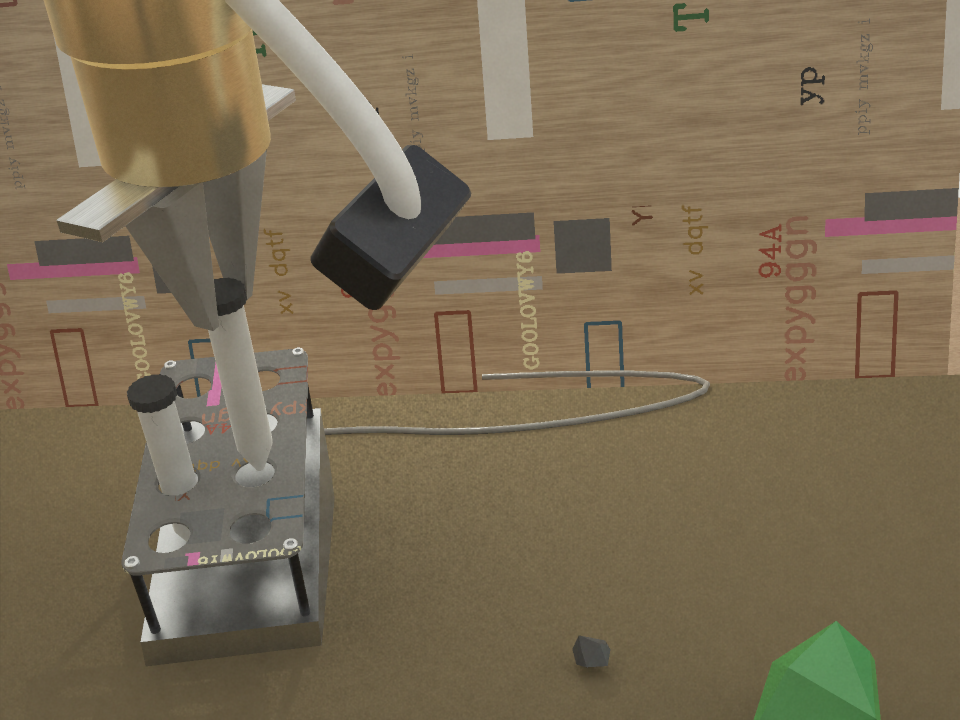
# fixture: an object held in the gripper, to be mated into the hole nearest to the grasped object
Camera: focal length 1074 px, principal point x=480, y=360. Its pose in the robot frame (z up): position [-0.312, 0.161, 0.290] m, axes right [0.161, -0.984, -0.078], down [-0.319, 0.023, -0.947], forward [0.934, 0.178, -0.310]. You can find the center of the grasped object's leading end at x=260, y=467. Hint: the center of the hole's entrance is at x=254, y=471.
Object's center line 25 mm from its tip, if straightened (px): x=251, y=430
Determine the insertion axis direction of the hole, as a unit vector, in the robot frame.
[0.32, 0.08, -0.94]
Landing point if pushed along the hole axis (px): x=261, y=473
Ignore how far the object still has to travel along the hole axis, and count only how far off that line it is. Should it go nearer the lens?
No
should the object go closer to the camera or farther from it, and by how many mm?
farther from the camera, 3 mm
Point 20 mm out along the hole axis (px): x=247, y=441
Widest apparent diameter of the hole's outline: 40 px
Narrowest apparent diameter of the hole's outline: 26 px
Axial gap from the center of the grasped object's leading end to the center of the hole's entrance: 4 mm
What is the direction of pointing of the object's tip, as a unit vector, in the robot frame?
[0.32, 0.08, -0.94]
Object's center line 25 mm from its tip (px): x=251, y=430
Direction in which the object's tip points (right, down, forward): [0.04, 0.80, 0.60]
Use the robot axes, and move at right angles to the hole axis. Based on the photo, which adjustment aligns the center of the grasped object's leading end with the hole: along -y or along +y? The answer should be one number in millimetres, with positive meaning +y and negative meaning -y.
4
